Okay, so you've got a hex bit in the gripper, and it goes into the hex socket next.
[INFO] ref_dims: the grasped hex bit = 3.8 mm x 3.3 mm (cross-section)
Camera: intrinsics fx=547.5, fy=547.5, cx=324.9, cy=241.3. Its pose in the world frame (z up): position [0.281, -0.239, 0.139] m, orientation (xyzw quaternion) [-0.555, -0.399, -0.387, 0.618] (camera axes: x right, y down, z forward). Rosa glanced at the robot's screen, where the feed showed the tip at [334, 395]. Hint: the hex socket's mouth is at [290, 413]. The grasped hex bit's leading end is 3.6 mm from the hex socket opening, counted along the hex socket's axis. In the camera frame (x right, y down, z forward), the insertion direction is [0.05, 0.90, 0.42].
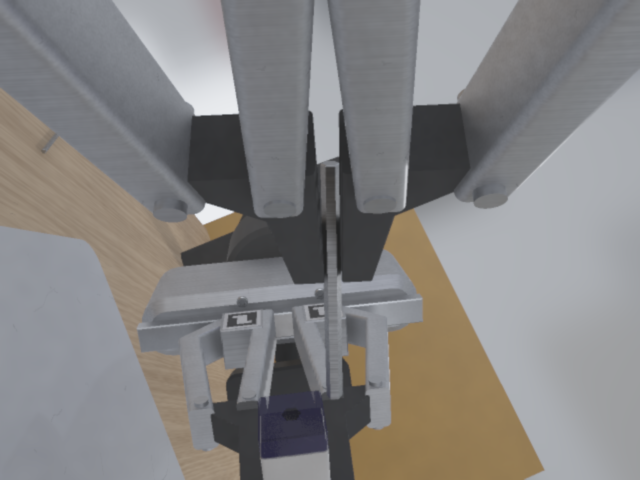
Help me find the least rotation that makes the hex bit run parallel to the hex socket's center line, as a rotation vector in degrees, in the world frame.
[1, -1, 0]

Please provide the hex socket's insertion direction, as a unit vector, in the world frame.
[0.83, 0.49, -0.27]

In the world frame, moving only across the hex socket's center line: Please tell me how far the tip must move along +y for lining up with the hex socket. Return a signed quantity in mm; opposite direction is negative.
-0.8

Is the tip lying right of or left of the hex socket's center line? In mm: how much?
10.5 mm right

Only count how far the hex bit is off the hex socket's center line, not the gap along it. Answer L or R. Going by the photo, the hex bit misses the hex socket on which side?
R

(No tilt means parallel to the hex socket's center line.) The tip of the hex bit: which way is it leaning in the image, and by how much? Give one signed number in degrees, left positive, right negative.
2°

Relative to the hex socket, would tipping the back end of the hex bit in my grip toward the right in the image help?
No

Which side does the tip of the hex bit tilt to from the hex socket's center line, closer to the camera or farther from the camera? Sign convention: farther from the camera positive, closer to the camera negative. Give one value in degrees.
0

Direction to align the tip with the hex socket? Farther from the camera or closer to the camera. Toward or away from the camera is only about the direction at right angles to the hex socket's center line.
closer

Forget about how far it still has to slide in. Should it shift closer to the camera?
Yes

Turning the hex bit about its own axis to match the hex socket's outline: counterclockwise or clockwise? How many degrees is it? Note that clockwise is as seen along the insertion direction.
6° counterclockwise
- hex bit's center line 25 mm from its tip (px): [332, 303]
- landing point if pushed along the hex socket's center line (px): [335, 407]
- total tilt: 2°
